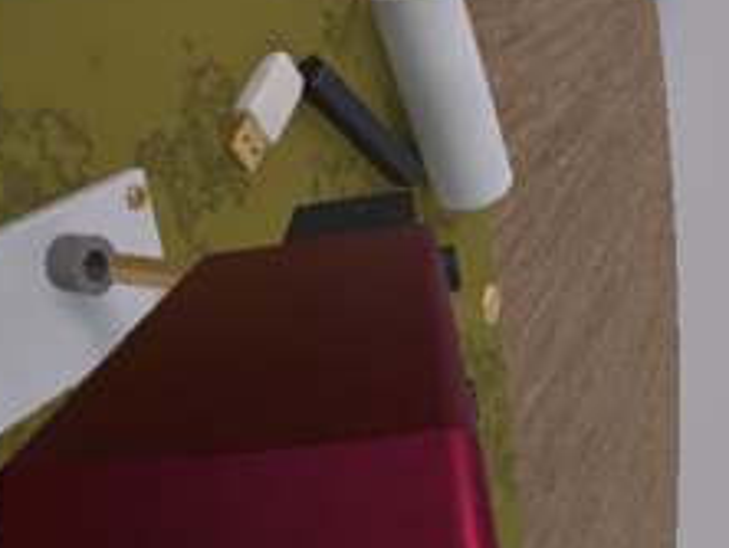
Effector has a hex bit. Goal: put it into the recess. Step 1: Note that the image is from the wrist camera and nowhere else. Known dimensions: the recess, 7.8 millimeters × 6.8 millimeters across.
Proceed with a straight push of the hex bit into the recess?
Yes. It's lined up and straight, so guide it straight in.
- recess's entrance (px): x=95, y=265
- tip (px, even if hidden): x=119, y=268
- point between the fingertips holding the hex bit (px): x=367, y=282
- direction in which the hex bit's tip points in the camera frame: [-0.87, 0.04, 0.49]
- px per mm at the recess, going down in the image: 4.6
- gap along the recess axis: 7.6 mm
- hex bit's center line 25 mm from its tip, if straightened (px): x=208, y=278
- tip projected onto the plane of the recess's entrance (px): x=96, y=265
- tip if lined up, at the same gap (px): x=119, y=268
